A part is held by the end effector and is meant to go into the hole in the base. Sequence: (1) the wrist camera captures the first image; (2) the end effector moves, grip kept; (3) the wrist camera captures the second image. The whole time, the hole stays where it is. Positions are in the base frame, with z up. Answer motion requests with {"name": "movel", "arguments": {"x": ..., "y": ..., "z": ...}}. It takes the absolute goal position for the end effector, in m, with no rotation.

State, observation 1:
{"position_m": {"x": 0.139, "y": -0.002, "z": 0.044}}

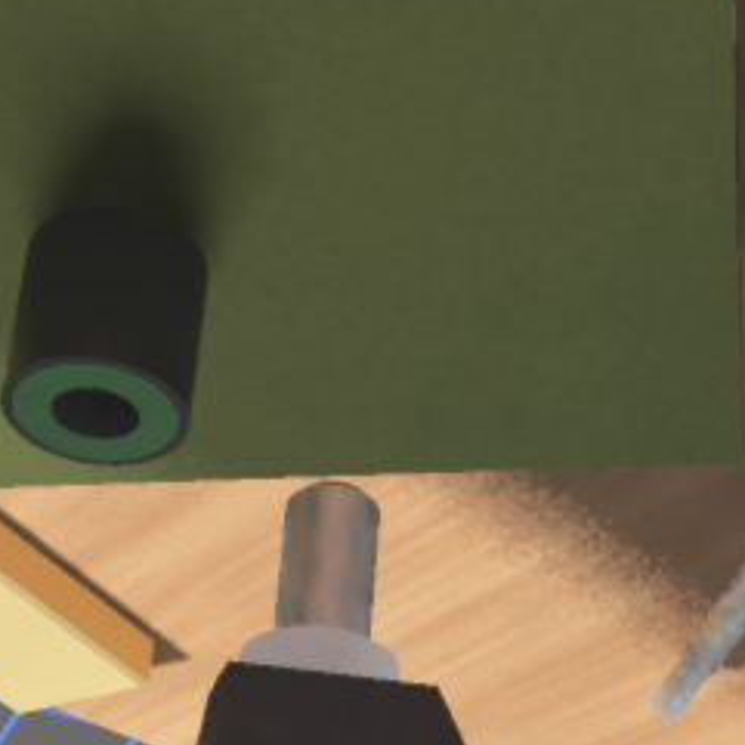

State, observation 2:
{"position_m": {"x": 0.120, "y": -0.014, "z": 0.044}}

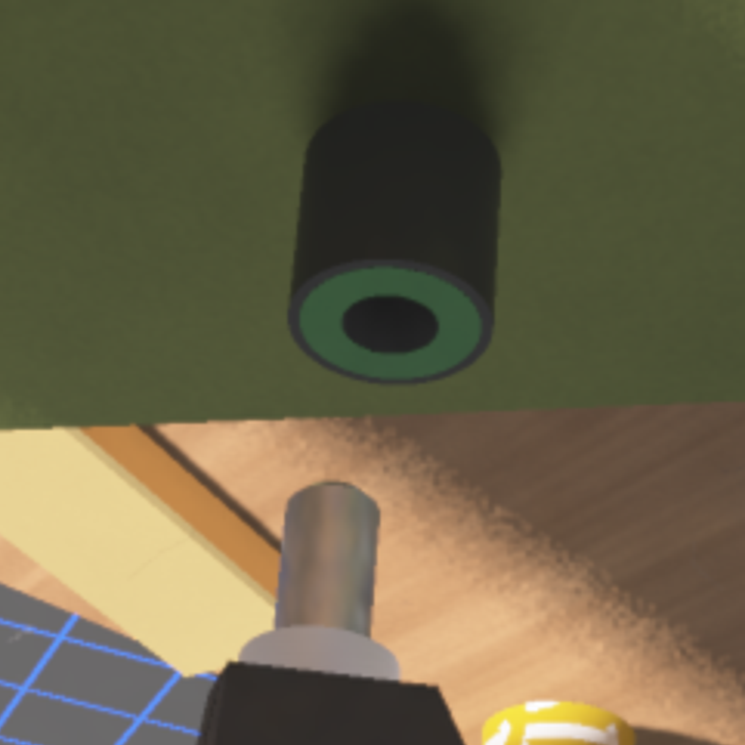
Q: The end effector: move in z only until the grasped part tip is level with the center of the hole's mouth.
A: {"name": "movel", "arguments": {"x": 0.120, "y": -0.014, "z": 0.032}}
